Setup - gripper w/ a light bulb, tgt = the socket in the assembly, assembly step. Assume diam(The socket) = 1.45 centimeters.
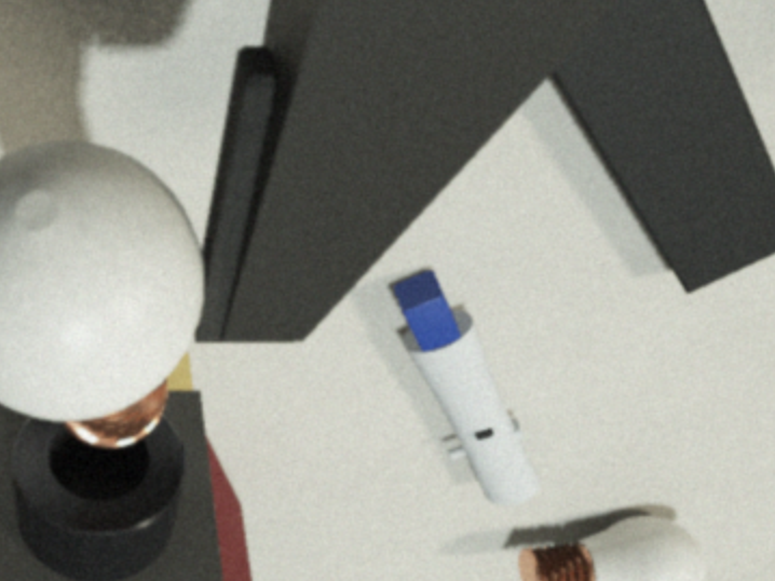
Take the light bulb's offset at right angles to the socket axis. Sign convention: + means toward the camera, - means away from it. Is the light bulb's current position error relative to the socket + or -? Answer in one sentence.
The error is +.
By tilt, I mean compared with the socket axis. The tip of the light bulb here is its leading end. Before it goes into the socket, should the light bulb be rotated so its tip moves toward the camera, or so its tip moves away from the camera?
It should be rotated so its tip moves toward the camera.
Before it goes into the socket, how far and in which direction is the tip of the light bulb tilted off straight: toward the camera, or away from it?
19° away from the camera
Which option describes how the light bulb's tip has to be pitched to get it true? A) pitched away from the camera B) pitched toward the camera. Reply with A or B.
B
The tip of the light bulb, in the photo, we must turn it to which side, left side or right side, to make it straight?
left
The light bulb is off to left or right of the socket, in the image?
Right
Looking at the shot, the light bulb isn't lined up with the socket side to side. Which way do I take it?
Left
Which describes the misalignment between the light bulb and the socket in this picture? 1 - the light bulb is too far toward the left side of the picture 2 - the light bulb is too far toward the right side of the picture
2
